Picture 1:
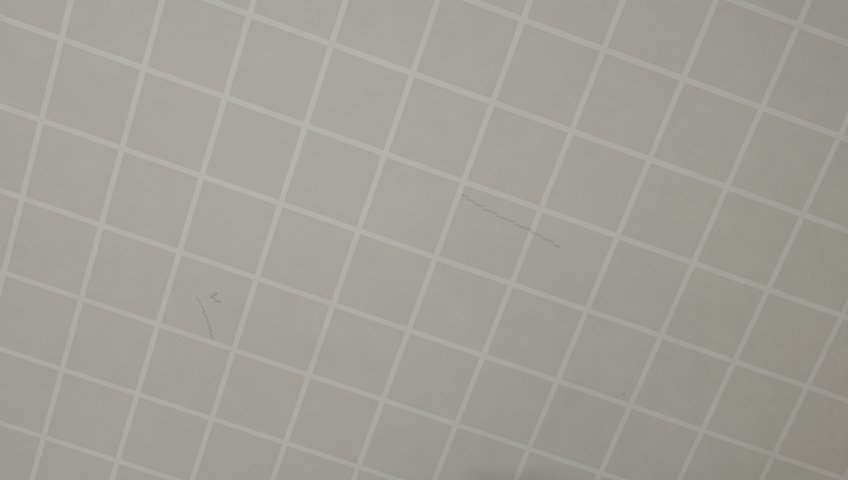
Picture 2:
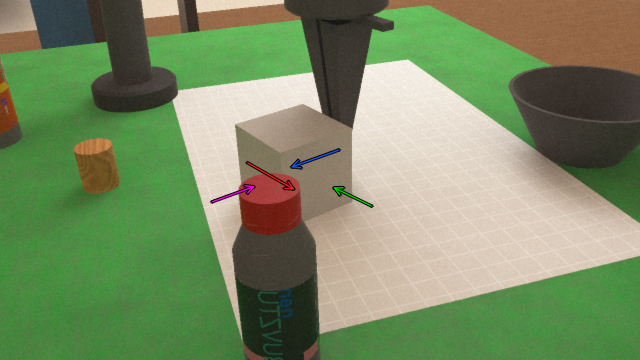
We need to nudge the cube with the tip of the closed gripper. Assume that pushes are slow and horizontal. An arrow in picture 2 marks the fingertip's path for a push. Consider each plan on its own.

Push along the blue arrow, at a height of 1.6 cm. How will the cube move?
It slides, and turns counterclockwise by about 15° (seen from above).

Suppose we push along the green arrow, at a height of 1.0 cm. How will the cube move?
It slides, and turns counterclockwise by about 15° (seen from above).
